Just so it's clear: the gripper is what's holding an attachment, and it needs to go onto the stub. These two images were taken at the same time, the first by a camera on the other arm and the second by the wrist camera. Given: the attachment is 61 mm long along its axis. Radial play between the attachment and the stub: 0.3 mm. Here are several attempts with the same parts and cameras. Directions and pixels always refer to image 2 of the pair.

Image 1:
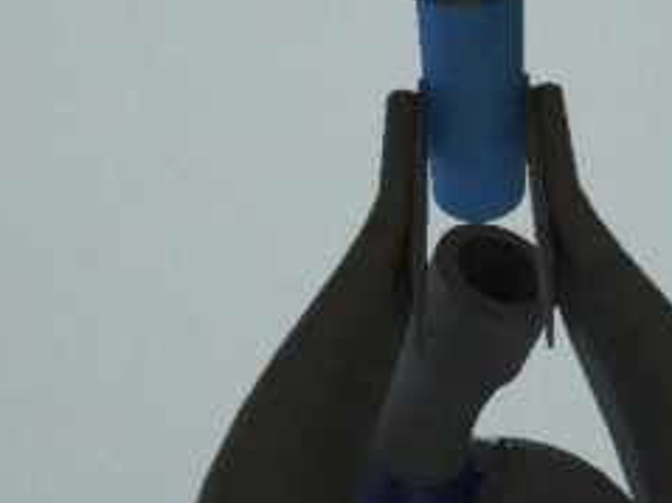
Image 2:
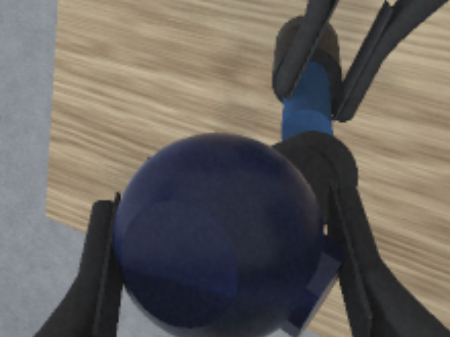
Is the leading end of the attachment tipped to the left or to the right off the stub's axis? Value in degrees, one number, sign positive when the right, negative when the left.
17
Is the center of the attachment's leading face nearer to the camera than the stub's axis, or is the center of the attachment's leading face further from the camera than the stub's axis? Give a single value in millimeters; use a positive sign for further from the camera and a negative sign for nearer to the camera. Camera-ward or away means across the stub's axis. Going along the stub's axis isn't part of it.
1.7
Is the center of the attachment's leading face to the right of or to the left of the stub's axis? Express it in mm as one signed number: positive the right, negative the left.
1.7
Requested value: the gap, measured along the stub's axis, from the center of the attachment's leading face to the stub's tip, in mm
16.8 mm

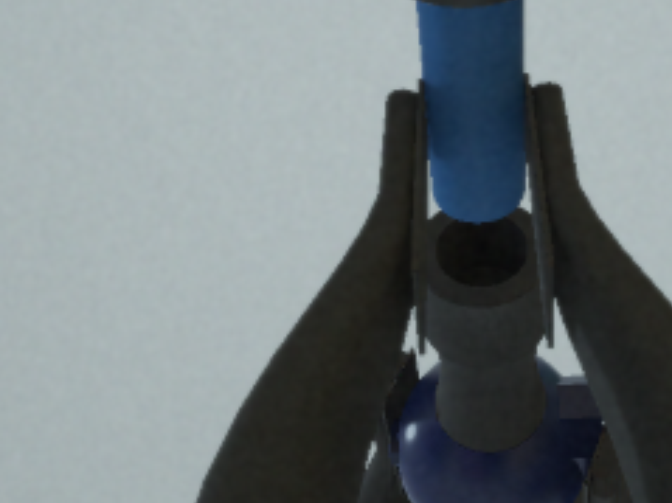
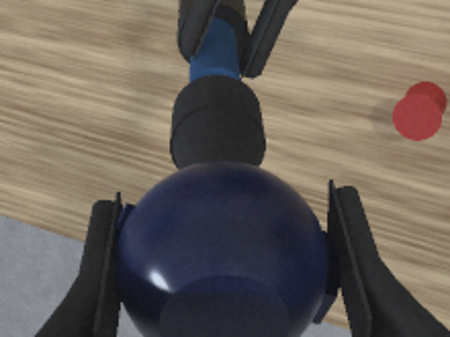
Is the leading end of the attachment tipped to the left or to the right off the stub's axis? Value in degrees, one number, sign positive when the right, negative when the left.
0
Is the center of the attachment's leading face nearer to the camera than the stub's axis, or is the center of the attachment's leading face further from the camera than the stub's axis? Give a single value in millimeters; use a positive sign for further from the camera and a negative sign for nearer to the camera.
0.0
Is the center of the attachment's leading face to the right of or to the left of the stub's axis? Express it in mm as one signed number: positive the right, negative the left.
0.0
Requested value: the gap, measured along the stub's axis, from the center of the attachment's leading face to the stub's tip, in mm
11.6 mm

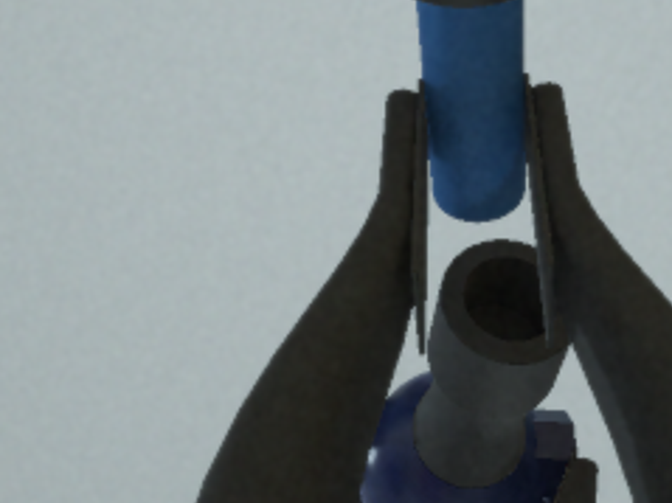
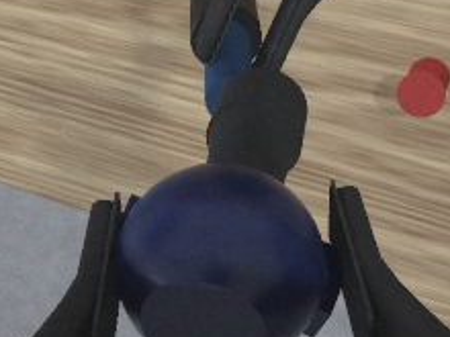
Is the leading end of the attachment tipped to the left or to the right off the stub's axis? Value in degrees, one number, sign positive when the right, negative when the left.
12
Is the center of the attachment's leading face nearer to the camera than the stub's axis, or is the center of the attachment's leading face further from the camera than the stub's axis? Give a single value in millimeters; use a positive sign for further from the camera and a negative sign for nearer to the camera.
-4.5
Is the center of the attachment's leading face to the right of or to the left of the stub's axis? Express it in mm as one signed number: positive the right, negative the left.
6.6
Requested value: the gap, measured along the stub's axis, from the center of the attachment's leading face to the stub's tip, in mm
13.0 mm

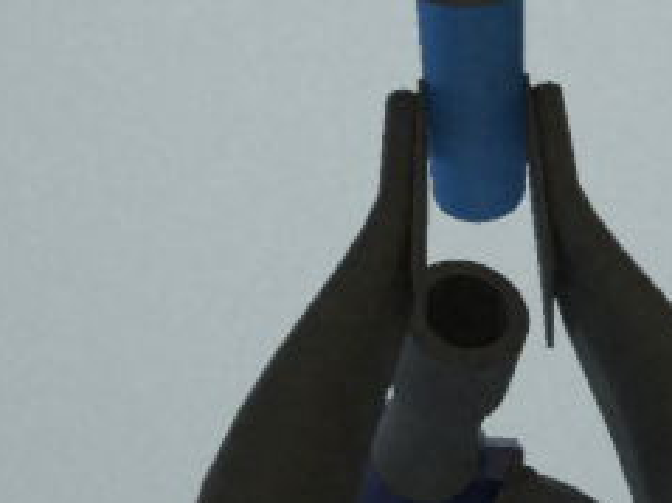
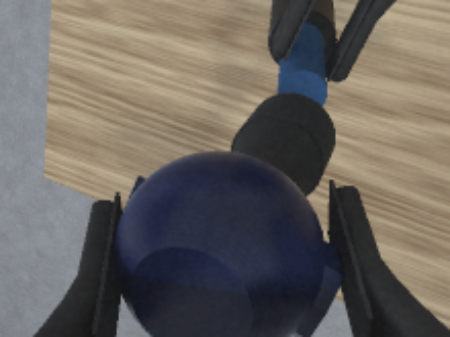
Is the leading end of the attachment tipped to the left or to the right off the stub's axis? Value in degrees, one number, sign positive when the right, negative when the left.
12
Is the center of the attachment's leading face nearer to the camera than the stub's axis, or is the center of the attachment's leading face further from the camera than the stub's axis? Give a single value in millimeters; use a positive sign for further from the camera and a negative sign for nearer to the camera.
-1.5
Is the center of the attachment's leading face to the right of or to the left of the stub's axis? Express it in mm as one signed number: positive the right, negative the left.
-2.2
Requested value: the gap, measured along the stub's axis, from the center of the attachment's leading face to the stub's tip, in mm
23.8 mm

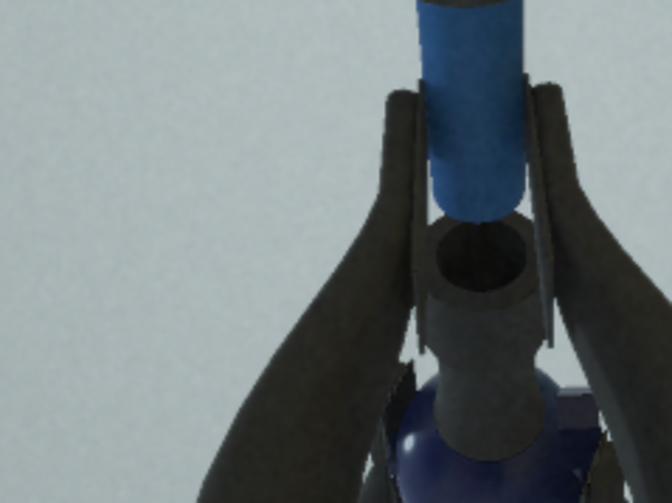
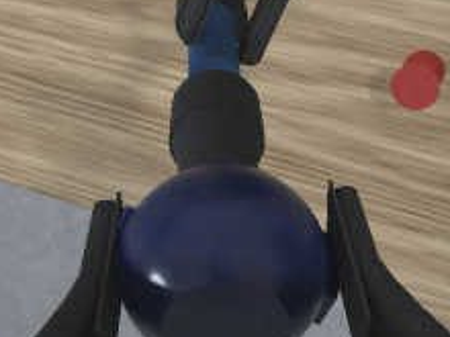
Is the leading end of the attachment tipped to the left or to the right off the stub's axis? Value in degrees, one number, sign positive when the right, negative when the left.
0
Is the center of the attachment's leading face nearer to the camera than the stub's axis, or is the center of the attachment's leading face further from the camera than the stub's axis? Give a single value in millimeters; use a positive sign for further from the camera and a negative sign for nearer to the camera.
0.0
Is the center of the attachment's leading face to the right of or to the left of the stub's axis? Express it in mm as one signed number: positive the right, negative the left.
0.0
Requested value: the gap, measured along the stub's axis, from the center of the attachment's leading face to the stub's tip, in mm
12.7 mm
